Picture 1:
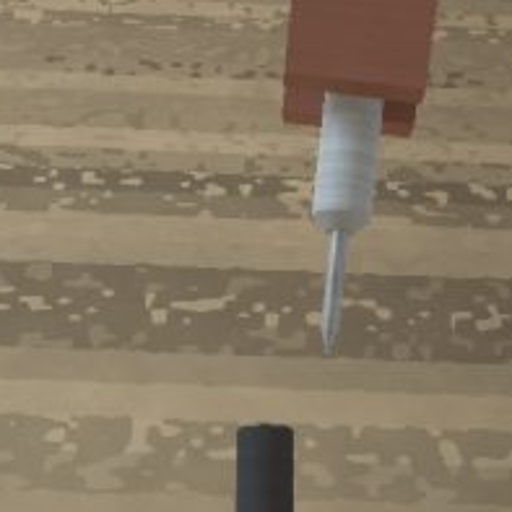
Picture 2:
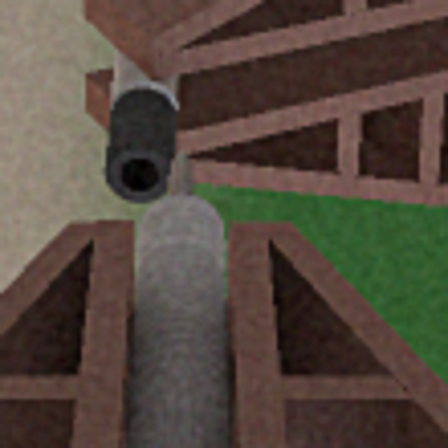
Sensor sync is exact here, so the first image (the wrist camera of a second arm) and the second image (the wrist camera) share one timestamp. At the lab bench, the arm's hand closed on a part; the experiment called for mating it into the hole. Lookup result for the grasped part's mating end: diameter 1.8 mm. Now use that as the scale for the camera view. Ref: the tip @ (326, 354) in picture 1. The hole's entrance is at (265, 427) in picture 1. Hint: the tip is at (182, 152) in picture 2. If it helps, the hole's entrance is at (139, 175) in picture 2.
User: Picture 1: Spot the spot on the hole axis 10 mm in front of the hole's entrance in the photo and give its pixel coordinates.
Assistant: (266, 330)
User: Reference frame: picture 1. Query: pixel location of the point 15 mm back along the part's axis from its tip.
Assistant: (342, 210)
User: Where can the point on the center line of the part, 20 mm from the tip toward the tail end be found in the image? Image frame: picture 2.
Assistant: (181, 271)
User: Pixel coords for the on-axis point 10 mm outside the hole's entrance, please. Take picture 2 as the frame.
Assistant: (135, 240)
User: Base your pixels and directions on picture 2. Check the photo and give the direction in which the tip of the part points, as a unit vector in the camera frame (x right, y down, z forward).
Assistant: [-0.04, -0.29, 0.96]
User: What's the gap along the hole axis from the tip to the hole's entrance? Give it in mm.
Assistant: 7 mm
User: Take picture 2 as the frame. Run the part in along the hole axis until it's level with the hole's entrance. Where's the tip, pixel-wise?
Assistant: (183, 110)
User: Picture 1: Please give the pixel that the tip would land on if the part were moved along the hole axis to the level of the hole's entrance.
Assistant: (326, 423)
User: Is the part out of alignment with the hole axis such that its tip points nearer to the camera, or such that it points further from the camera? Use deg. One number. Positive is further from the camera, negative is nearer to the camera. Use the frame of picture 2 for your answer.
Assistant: 6
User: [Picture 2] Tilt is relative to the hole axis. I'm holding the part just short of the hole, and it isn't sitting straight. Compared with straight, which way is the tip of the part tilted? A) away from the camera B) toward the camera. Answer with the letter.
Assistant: A
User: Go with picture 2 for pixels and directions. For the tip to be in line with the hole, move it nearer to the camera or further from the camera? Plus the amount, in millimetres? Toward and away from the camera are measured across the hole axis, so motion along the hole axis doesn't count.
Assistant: further, 6 mm
